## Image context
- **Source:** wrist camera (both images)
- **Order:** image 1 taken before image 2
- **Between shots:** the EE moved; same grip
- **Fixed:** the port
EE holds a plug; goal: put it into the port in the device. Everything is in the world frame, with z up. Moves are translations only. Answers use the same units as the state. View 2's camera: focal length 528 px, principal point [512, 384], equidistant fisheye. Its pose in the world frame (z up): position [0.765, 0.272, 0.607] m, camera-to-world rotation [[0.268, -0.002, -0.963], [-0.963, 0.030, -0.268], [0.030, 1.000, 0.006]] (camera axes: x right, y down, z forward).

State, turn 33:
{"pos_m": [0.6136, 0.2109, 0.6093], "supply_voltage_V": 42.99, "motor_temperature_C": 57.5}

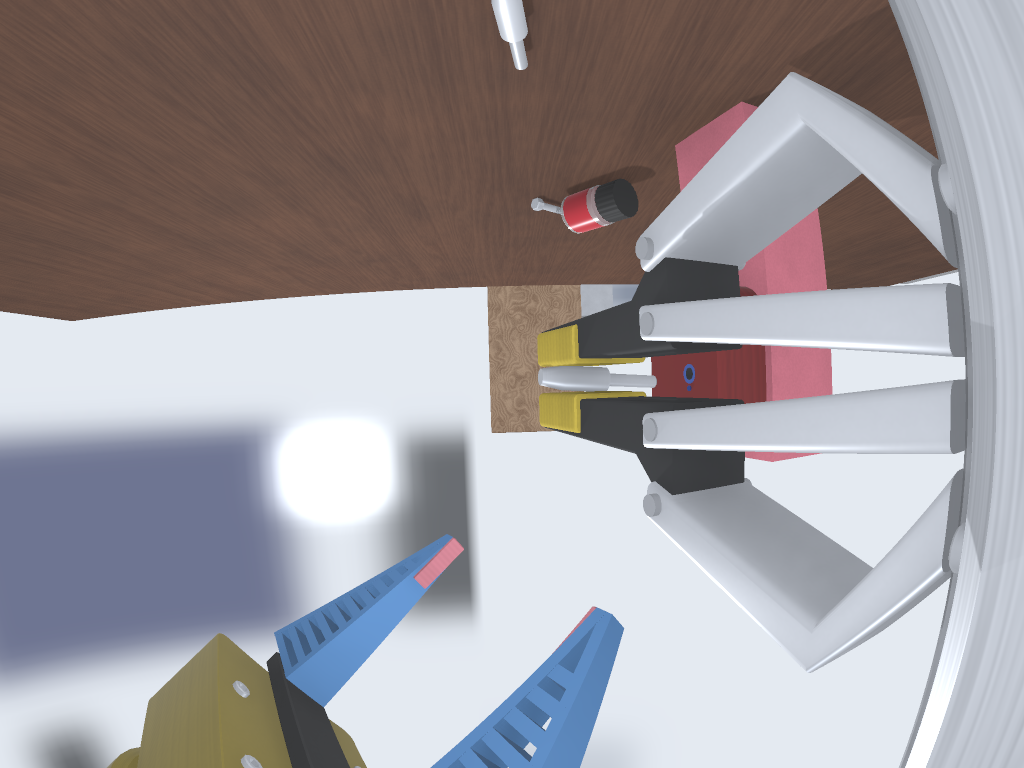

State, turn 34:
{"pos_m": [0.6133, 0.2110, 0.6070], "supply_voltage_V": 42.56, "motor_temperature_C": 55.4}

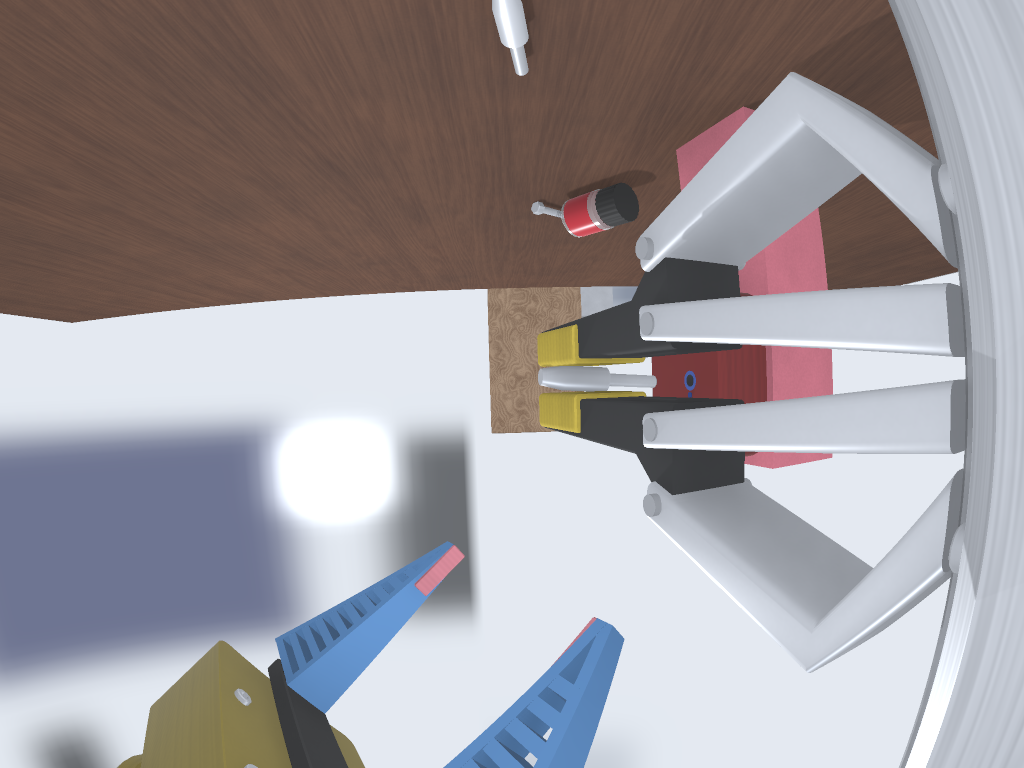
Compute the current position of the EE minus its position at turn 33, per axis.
[-0.0003, 0.0001, -0.0023]

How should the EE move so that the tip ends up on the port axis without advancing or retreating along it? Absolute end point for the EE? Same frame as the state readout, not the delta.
[0.6133, 0.2110, 0.6070]

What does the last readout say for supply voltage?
42.56 V
